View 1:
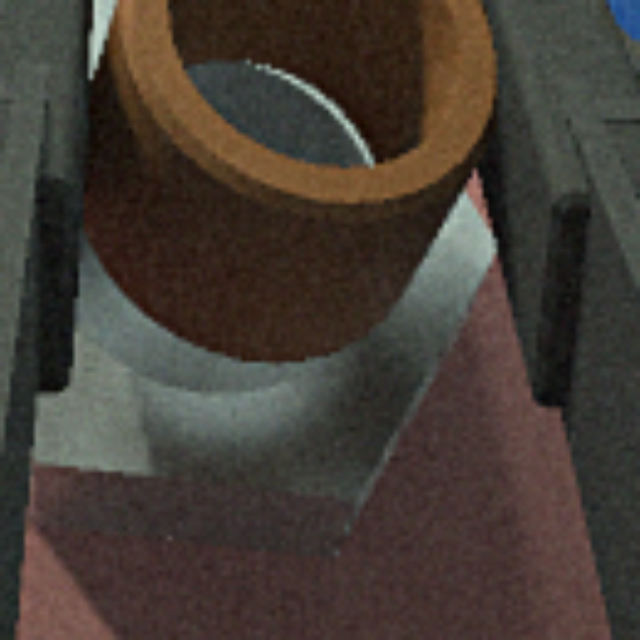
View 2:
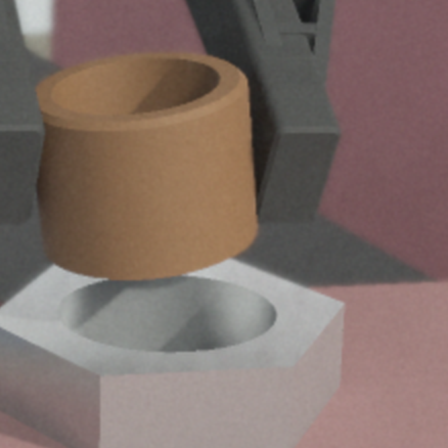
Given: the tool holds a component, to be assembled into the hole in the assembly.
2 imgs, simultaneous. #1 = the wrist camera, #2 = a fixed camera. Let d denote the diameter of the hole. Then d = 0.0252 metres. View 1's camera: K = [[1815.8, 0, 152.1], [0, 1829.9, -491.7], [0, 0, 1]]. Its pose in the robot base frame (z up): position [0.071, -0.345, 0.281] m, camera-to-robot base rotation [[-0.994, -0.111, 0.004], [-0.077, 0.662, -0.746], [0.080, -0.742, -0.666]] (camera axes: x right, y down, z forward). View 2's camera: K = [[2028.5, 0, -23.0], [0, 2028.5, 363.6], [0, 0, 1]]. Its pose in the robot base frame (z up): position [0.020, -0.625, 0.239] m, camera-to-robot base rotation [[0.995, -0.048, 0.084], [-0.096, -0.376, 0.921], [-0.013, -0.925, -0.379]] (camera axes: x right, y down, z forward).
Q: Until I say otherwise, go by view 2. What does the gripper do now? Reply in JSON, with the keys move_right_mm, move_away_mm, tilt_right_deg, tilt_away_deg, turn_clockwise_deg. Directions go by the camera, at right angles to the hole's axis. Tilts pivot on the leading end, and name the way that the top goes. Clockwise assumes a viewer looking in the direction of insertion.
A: {"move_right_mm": 2.2, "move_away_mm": -1.6, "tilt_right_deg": 6, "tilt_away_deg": 4, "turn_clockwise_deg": 0}
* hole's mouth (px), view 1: (211, 213)
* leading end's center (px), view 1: (248, 182)
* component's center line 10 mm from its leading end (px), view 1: (284, 100)
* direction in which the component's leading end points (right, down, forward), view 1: [-0.20, 0.76, 0.62]
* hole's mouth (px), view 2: (166, 311)
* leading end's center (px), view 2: (149, 235)
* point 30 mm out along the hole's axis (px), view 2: (172, 55)
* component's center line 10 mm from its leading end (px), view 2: (141, 153)
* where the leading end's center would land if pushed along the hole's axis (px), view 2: (147, 306)
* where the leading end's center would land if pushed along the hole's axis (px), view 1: (234, 243)

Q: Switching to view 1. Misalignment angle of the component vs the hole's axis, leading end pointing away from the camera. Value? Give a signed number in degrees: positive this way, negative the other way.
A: -4

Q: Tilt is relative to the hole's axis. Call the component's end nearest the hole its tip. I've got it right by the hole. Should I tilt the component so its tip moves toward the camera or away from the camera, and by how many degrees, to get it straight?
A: Tip away from the camera, 4°
